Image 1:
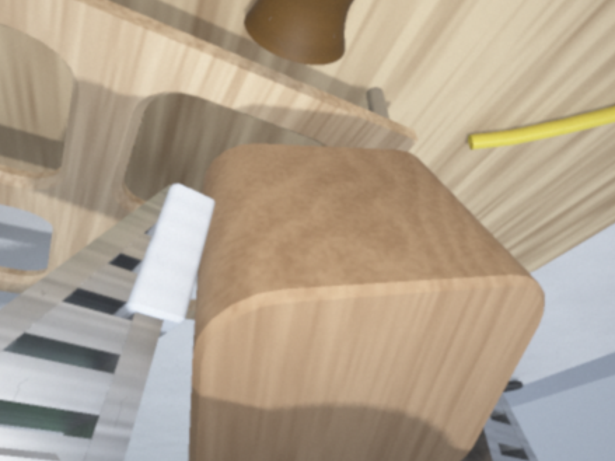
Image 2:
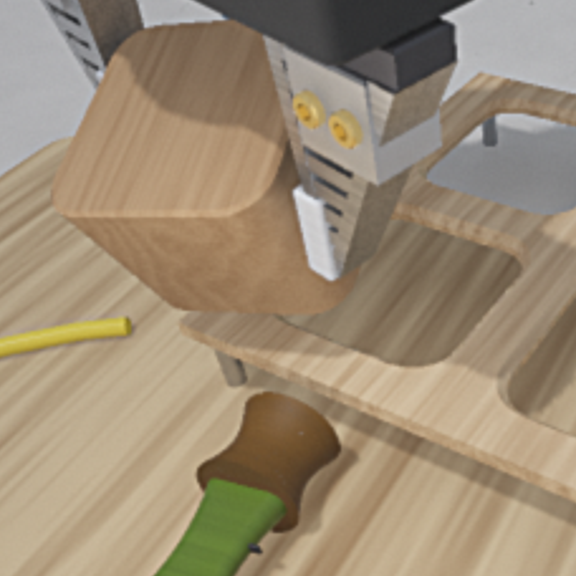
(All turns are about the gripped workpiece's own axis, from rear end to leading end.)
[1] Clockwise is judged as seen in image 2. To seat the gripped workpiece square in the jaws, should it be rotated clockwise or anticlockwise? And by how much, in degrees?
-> Clockwise, 29 degrees
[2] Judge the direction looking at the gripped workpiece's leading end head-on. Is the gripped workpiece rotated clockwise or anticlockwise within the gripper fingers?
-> Clockwise
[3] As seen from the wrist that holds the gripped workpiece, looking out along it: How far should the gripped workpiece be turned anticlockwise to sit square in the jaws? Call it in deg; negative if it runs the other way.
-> -29
